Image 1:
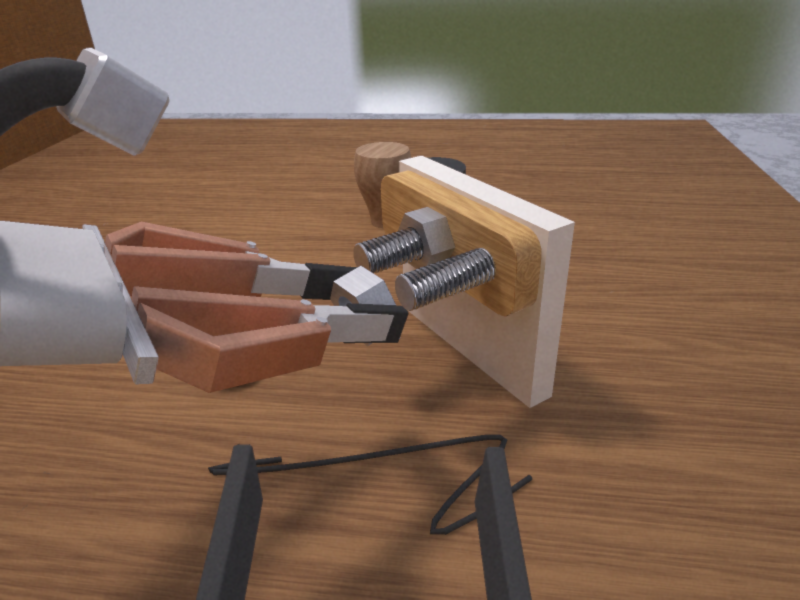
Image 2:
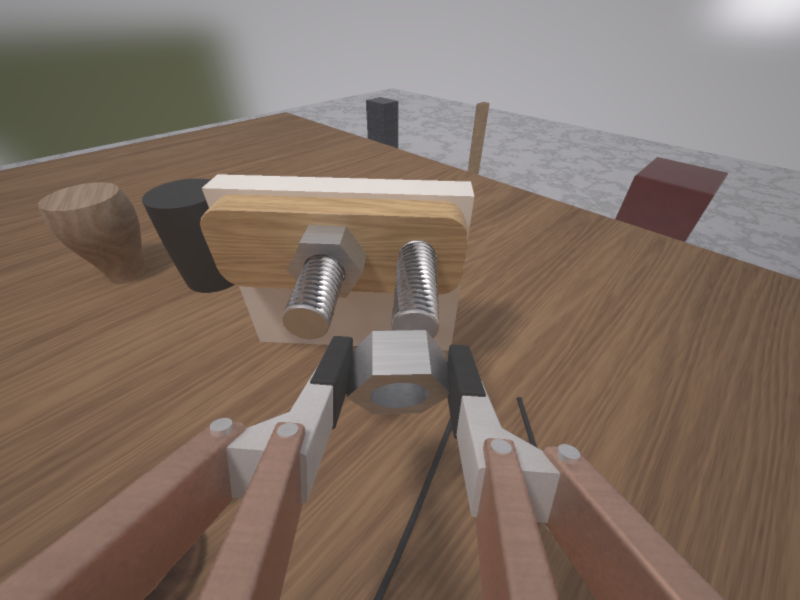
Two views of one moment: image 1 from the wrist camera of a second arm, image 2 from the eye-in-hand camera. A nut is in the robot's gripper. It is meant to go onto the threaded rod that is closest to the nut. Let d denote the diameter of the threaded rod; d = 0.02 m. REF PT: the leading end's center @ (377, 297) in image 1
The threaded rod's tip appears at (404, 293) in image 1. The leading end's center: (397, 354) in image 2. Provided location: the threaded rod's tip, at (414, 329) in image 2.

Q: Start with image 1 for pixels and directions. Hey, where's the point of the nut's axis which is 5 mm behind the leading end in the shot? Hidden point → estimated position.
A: (369, 302)

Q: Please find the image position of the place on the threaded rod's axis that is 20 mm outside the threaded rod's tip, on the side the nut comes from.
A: (370, 305)

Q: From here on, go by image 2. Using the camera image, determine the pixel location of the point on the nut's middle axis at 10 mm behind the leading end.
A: (398, 378)

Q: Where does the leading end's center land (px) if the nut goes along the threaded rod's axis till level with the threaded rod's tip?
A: (399, 331)

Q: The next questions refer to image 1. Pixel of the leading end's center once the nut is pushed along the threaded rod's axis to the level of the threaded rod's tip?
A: (397, 290)

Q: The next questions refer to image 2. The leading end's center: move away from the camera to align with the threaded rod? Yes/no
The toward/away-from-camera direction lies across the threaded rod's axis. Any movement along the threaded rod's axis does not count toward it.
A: no

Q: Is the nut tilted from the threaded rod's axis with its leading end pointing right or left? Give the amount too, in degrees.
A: 6° left

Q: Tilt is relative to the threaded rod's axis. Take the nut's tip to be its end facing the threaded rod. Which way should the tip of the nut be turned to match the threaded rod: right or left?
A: Right

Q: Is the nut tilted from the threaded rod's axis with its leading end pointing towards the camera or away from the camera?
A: towards

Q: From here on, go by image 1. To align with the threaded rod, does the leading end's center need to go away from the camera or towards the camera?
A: towards

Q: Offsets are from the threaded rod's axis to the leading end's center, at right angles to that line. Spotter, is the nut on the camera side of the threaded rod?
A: No
